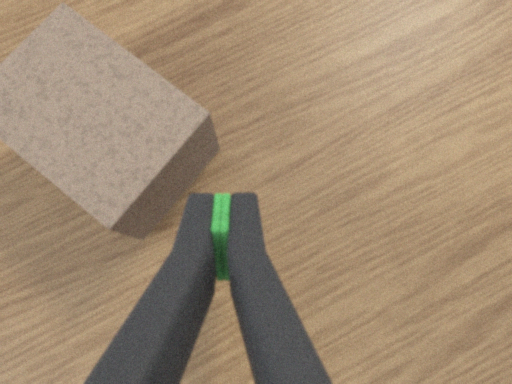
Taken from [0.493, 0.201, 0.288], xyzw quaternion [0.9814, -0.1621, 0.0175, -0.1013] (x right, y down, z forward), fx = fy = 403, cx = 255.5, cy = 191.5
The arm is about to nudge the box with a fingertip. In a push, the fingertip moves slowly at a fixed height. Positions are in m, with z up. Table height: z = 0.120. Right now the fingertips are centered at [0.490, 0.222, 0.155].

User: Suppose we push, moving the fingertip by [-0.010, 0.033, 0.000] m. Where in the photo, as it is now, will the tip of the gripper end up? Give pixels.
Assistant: [168, 138]

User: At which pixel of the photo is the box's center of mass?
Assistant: [105, 129]

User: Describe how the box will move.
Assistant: It slides, and turns counterclockwise by about 10° (seen from above).
